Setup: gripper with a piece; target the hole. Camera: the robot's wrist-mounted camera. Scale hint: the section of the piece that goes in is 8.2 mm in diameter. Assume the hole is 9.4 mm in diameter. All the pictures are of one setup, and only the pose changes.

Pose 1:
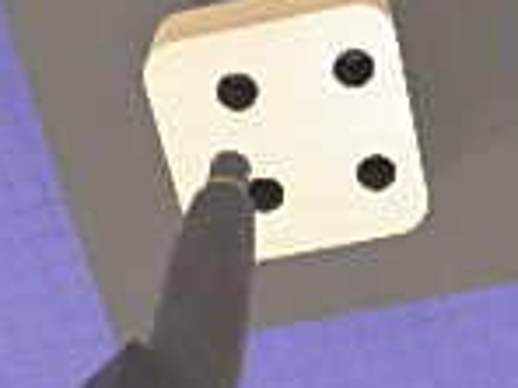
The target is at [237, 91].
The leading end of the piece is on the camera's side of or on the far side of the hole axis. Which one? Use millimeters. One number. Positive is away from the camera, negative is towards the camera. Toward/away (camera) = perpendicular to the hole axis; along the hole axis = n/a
4.2
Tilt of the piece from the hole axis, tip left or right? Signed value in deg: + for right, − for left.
2
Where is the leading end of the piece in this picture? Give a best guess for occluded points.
[230, 167]
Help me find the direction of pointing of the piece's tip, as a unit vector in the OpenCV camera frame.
[0.07, -0.45, 0.89]

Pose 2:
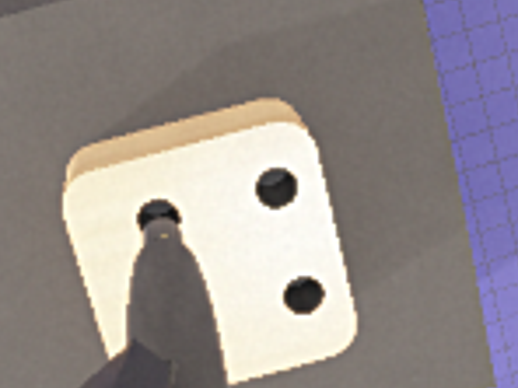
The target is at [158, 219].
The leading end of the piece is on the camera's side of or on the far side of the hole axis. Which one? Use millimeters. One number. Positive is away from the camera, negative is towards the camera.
-0.3
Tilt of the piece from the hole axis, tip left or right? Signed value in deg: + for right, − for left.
0
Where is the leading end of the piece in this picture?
[162, 237]
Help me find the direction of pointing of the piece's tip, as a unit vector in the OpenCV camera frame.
[-0.12, -0.26, 0.96]

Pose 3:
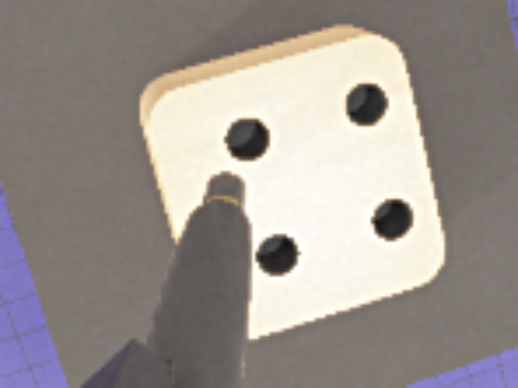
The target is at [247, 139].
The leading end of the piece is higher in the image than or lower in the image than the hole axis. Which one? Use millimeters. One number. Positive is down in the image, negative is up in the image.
8.4
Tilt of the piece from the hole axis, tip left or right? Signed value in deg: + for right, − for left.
14
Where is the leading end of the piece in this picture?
[226, 189]
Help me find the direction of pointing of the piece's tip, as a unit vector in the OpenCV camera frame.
[0.05, -0.39, 0.92]

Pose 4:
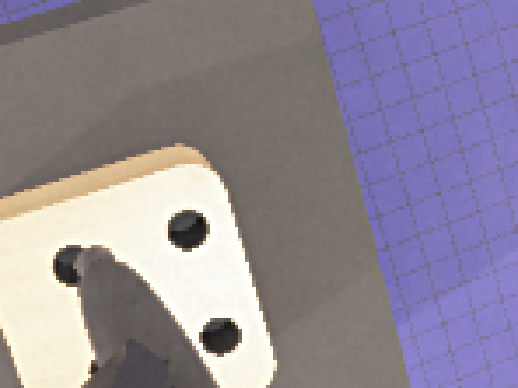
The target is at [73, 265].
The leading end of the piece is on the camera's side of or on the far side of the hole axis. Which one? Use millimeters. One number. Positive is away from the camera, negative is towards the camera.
-4.1
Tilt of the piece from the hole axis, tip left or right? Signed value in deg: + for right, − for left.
-6
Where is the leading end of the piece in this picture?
[95, 263]
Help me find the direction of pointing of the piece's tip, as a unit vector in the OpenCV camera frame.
[-0.29, -0.19, 0.94]

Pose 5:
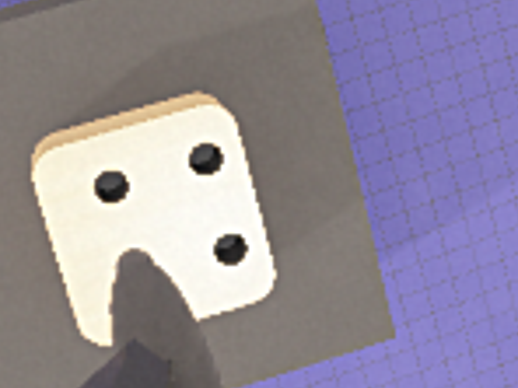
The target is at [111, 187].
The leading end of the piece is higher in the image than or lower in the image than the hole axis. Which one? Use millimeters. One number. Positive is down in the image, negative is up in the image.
0.0
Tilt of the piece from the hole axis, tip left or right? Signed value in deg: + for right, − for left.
0
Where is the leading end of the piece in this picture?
[134, 267]
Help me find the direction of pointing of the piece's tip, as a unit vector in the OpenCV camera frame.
[-0.19, -0.18, 0.96]

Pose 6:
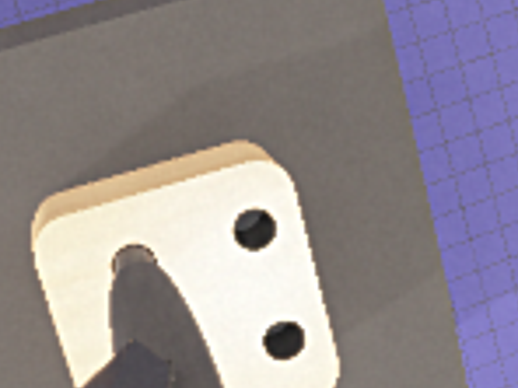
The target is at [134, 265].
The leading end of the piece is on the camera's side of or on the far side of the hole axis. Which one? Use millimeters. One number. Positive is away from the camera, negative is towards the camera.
-0.2
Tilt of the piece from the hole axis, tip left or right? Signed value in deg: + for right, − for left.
0
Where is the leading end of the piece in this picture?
[133, 266]
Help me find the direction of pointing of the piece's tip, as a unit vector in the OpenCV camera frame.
[-0.20, -0.18, 0.96]

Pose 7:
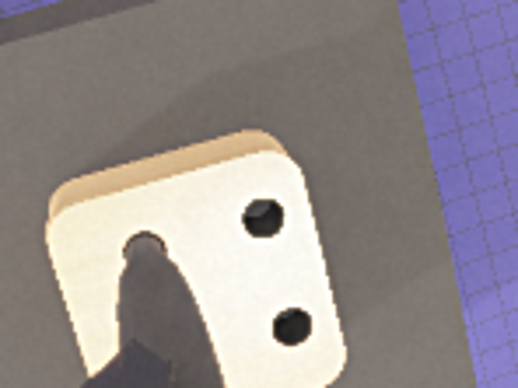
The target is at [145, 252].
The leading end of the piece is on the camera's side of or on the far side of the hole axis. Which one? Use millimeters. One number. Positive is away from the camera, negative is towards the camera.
-1.6
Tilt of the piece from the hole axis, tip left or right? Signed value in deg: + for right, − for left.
0
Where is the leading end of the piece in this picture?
[145, 255]
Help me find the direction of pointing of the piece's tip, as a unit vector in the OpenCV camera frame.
[-0.17, -0.21, 0.96]
